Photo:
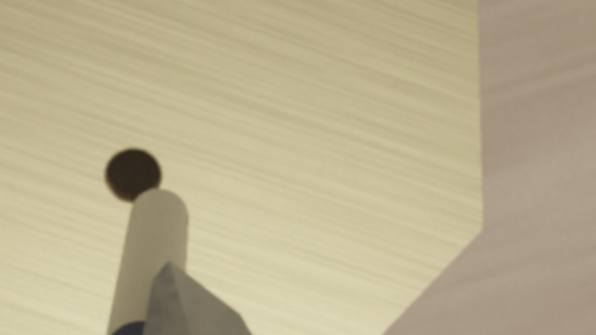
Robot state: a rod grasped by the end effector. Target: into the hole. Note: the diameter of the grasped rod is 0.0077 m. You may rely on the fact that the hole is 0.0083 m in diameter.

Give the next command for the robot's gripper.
Tilt the rod's rear end 5° further from the camera, pivoting on its tip. Move the rod 4.2 mm to the left and 5.7 mm further from the camera. Then slide it straight in.
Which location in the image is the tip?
[159, 217]
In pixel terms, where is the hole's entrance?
[133, 175]
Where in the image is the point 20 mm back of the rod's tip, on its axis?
[153, 262]
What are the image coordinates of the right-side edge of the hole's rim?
[160, 177]
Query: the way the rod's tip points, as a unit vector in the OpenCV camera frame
[-0.02, -0.07, 1.00]
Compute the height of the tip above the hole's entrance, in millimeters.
34.3
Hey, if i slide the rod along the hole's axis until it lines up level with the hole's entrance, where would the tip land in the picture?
[164, 141]
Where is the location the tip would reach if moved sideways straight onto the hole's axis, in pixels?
[122, 256]
